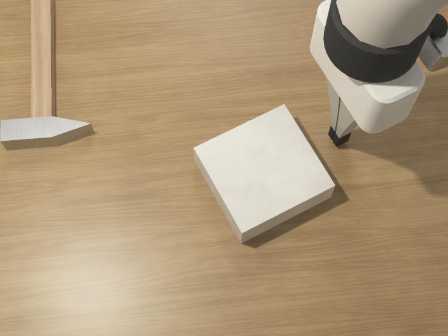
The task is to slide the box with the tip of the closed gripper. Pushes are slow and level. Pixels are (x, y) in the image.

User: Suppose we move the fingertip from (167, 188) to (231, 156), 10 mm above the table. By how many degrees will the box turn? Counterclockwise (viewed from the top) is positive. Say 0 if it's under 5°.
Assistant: -19
